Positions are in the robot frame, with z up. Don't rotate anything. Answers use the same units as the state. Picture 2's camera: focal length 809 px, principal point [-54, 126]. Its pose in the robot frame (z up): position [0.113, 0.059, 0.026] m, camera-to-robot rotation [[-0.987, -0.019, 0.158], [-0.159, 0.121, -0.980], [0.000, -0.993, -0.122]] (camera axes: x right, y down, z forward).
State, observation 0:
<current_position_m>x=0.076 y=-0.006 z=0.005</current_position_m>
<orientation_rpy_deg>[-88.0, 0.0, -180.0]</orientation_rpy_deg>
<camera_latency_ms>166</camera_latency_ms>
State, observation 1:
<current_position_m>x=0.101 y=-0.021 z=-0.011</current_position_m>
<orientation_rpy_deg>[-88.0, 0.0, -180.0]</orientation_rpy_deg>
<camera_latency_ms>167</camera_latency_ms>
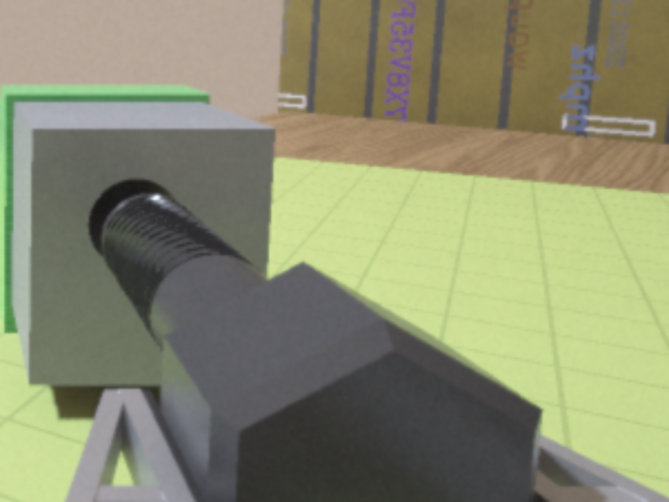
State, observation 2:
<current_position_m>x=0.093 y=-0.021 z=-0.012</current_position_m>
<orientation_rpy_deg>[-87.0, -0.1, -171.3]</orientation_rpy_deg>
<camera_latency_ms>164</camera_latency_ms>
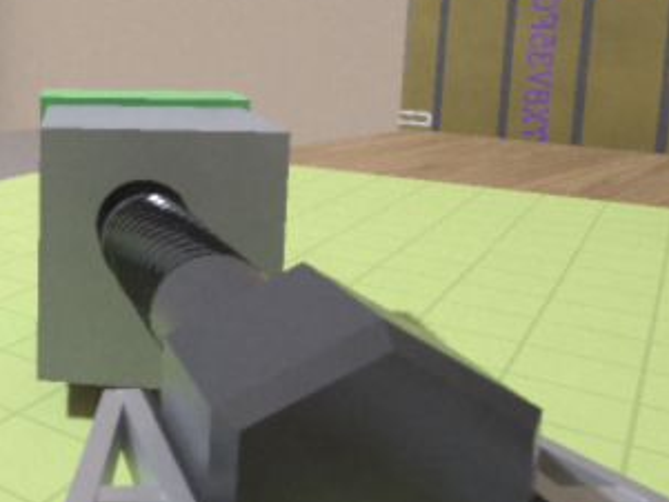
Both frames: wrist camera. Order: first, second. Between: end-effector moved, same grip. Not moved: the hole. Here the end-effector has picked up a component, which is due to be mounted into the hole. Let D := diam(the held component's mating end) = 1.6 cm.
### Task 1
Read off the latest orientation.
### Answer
[-87.0, -0.1, -171.3]
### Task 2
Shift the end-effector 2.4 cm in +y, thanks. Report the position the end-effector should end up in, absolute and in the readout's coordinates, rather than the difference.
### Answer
x=0.093 y=0.003 z=-0.012
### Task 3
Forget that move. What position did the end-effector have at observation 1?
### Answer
x=0.101 y=-0.021 z=-0.011
